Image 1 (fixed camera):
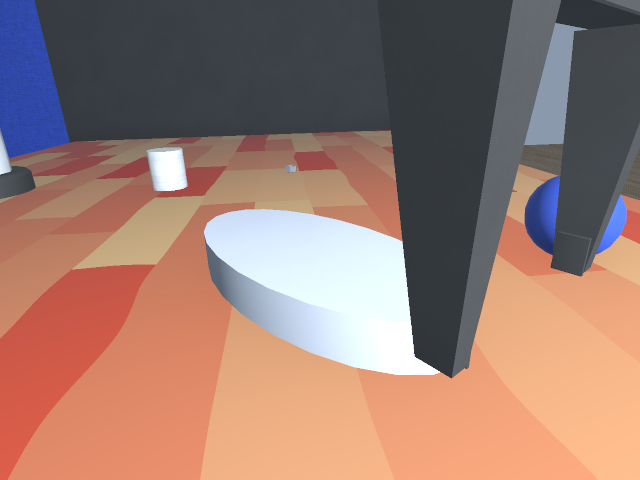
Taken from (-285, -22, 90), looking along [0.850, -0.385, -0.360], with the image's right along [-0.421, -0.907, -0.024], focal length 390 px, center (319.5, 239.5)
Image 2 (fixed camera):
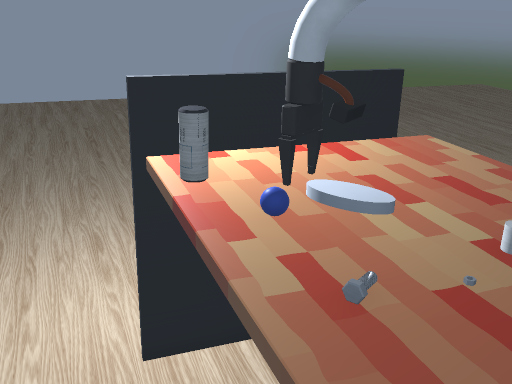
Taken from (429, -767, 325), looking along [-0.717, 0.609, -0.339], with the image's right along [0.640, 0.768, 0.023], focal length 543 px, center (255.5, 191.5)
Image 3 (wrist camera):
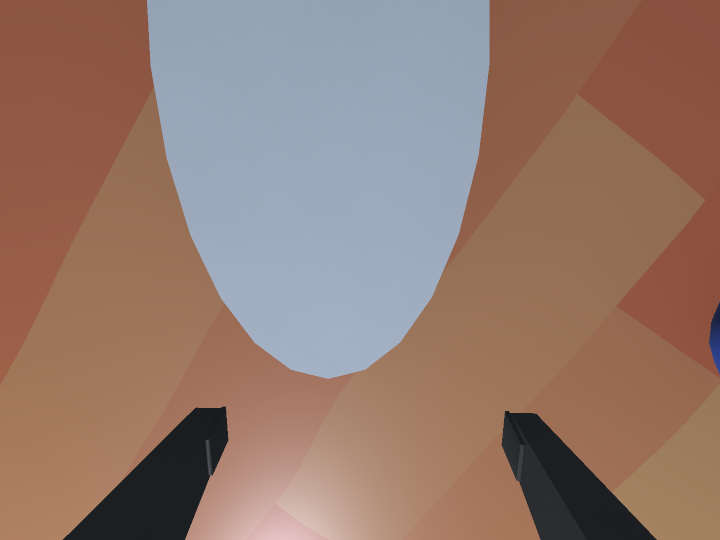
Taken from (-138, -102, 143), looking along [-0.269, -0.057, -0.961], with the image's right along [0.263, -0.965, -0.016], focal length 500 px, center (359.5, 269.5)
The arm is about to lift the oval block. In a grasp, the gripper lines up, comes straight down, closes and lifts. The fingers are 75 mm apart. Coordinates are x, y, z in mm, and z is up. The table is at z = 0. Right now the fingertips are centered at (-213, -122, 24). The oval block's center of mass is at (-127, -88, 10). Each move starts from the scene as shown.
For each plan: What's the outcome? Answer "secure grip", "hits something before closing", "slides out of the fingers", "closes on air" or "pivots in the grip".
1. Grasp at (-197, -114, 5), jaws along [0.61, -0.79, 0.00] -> slides out of the fingers
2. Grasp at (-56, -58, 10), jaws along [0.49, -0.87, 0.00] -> slides out of the fingers
